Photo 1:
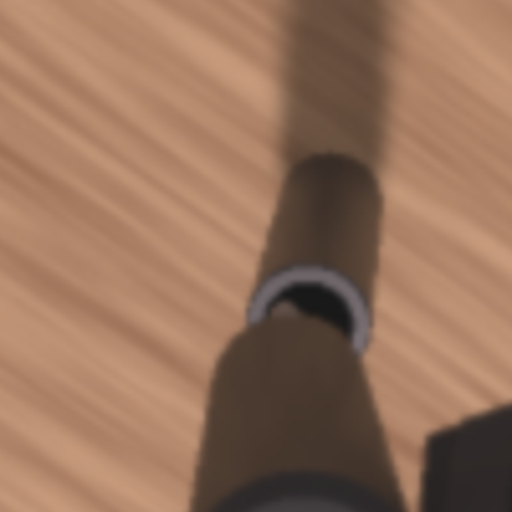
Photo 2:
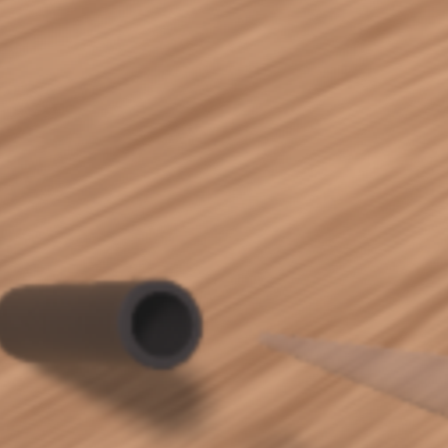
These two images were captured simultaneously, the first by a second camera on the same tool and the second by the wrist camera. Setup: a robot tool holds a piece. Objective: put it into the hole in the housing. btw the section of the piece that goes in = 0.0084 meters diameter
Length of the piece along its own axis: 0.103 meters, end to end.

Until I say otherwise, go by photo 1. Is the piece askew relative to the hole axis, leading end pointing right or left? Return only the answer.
left

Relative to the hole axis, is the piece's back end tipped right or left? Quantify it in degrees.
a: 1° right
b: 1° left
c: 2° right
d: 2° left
c

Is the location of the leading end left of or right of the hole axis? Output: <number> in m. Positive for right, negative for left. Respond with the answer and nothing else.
-0.0024

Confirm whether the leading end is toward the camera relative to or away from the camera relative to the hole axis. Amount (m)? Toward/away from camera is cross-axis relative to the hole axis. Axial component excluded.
0.0060 m toward

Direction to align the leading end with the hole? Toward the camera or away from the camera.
away

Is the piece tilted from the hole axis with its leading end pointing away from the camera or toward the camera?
away

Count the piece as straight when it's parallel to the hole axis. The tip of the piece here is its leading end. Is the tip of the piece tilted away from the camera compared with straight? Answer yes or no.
yes

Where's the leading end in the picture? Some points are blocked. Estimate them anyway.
[284, 311]

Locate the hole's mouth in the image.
[308, 325]

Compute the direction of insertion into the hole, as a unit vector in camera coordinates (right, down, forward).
[-0.05, -0.32, 0.95]

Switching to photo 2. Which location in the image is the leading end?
[264, 339]

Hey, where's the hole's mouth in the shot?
[162, 324]

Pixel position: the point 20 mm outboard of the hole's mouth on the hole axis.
[232, 325]

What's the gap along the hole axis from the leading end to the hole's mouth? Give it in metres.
0.0165 m

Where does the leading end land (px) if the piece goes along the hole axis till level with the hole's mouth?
[205, 337]

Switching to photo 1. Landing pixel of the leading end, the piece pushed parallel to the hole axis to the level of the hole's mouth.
[295, 260]

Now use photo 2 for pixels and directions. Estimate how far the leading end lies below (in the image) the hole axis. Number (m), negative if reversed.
0.0017

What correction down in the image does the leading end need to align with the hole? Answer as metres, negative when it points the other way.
-0.0017

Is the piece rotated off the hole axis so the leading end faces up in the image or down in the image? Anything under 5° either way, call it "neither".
up

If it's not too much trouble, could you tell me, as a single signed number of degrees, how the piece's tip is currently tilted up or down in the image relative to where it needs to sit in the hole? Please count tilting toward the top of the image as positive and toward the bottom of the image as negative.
+8°
